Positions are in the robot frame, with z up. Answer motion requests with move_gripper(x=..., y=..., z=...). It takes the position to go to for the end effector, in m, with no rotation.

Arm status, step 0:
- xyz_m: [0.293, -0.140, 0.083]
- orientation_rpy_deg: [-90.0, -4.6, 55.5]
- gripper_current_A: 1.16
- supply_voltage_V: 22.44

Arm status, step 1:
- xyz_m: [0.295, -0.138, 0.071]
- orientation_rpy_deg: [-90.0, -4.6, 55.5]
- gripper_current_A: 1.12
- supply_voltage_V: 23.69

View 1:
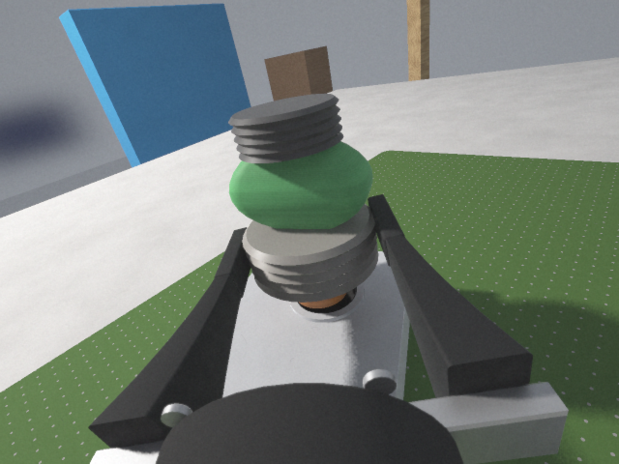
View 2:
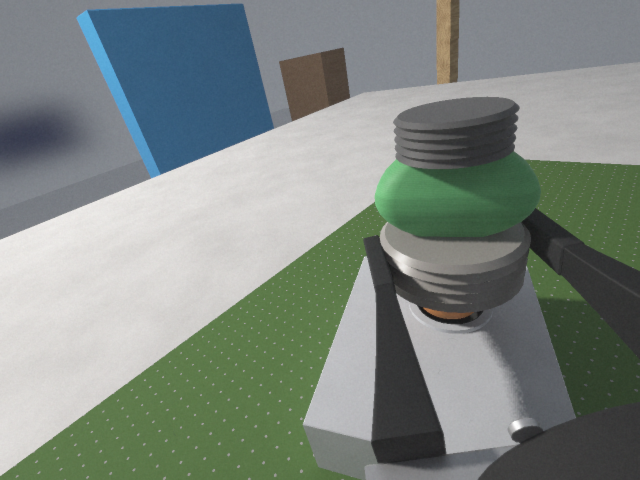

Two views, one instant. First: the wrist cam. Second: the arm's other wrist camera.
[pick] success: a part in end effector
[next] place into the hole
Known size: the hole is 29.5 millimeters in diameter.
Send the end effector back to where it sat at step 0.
move_gripper(x=0.293, y=-0.140, z=0.083)
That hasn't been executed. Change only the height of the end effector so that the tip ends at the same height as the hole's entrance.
move_gripper(x=0.295, y=-0.138, z=0.066)
